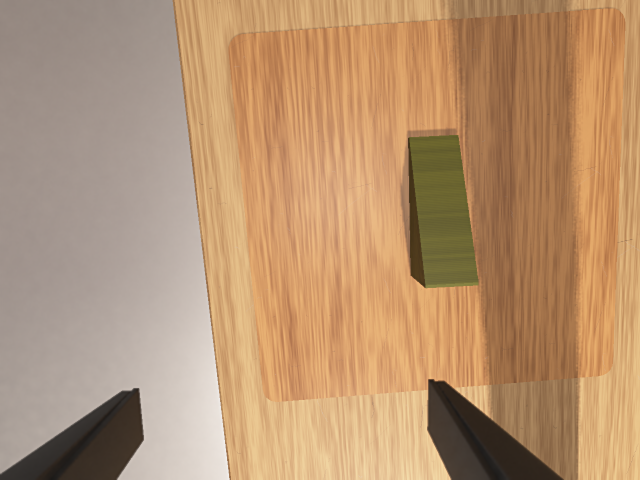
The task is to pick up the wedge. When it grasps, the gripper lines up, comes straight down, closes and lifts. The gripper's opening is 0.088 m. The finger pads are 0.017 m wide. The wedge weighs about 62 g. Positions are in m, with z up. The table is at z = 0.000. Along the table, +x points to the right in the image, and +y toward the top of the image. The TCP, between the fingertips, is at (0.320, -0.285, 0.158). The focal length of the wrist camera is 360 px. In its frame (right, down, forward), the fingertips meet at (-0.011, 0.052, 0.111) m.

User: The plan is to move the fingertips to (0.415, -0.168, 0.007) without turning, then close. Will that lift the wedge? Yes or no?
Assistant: No

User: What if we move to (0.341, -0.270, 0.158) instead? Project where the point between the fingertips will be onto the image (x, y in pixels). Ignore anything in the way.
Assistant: (355, 363)

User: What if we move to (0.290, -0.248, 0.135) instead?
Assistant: (205, 277)

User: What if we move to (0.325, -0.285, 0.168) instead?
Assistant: (300, 429)

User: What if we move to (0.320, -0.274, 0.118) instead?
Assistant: (292, 325)
